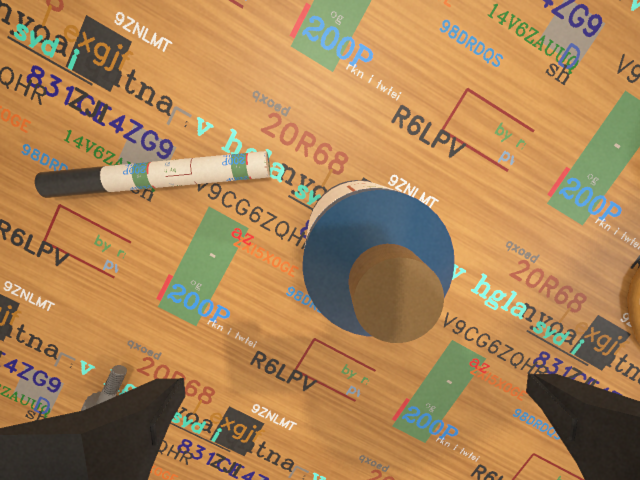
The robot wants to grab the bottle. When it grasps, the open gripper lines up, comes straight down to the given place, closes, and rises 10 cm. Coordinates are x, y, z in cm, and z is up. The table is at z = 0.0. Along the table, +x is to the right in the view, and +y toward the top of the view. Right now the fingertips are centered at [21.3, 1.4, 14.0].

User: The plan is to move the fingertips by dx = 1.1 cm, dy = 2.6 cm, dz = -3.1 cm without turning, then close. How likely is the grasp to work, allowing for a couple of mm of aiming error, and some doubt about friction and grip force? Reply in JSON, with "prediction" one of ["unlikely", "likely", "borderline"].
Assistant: {"prediction": "likely"}

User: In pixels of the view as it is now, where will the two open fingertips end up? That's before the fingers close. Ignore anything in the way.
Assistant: [240, 272] and [518, 269]
